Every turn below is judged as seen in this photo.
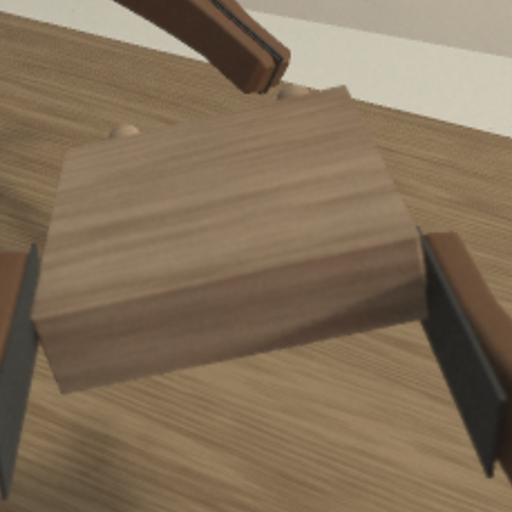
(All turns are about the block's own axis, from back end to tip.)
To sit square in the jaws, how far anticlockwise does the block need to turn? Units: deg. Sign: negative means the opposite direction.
-12
